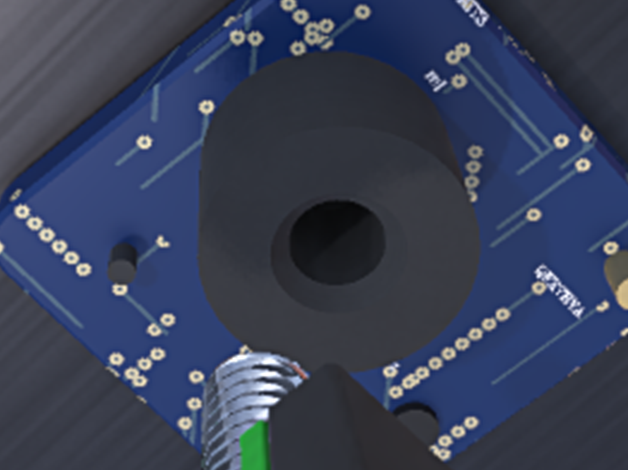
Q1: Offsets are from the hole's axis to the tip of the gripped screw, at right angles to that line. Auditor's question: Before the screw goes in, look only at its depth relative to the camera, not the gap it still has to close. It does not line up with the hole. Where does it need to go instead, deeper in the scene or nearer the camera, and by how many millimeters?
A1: Deeper in the scene, 10 mm
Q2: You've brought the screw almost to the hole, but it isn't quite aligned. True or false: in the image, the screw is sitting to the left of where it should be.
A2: True
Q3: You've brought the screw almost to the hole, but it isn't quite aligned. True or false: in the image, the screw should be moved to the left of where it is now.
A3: False
